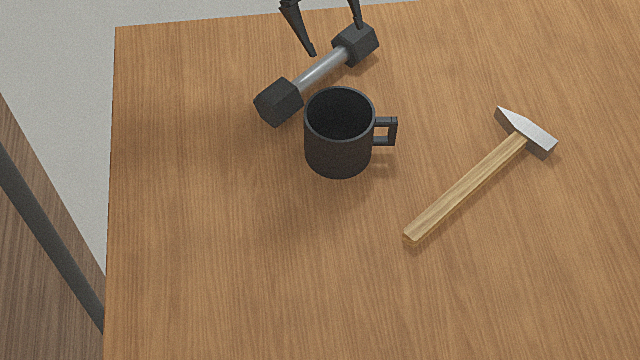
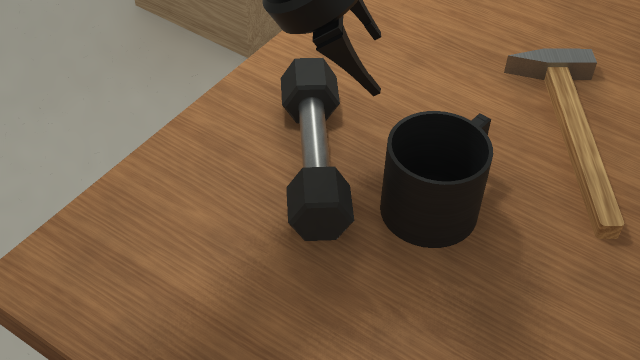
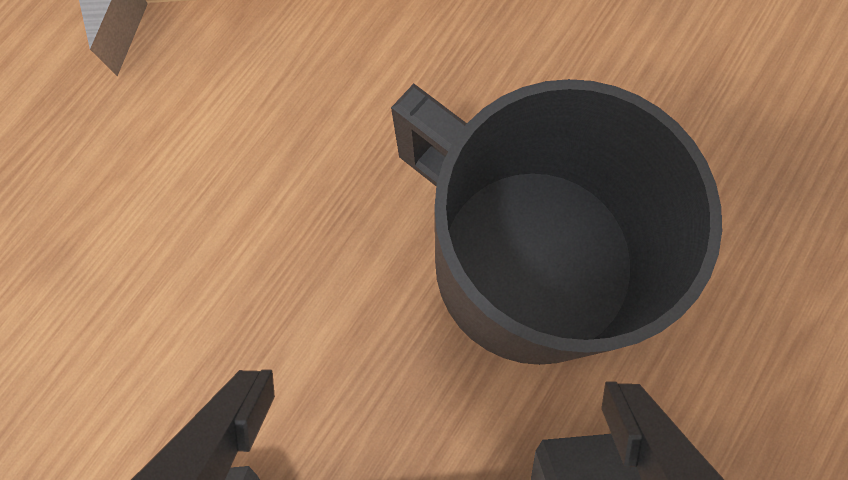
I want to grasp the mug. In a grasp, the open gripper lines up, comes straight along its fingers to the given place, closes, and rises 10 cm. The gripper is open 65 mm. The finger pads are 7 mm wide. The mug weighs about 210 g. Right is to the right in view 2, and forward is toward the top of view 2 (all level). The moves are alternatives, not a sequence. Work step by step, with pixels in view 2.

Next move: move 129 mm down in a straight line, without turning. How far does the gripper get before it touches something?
Path of the gripper's tip: (377, 63) to (367, 175)
Height above the table: 127 mm to -2 mm
After 111 mm, a finger hits the dumbbell at (335, 169).
Answer: About 111 mm

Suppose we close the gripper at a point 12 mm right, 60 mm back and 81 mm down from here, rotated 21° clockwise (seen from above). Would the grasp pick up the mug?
Open fingertips: (374, 214) and (402, 162)
Their height above the table: 46 mm
Way in: a finger hits the mug at (391, 135).
Answer: No

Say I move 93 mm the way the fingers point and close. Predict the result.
Open fingertips: (434, 163) and (431, 111)
Their height above the table: 50 mm
Way in: clear.
The fingers overlap it by 36 mm from their tips.
Width at the pads: 7 mm
Once gripped, the pads press on it about 10° from head-on.
Weight: about 210 g
Center of mass: (437, 181)
The pads can hold that.
Answer: It's held firmly, and lifts cleanly.

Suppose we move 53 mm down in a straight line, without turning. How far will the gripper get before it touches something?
Path of the gripper's tip: (377, 63) to (373, 113)
Height above the table: 127 mm to 73 mm
Nothing is in the way.
Answer: All the way

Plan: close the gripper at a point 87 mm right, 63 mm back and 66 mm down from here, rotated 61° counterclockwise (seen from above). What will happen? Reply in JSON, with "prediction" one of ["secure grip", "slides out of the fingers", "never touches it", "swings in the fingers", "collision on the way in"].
Open fingertips: (446, 163) and (519, 195)
Their height above the table: 60 mm
Way in: clear.
The fingers overlap it by 23 mm from their tips.
Width at the pads: 4 mm
Once gripped, the pads press on it head-on.
Weight: about 210 g
Center of mass: (437, 181)
The pads can hold that.
Answer: {"prediction": "secure grip"}
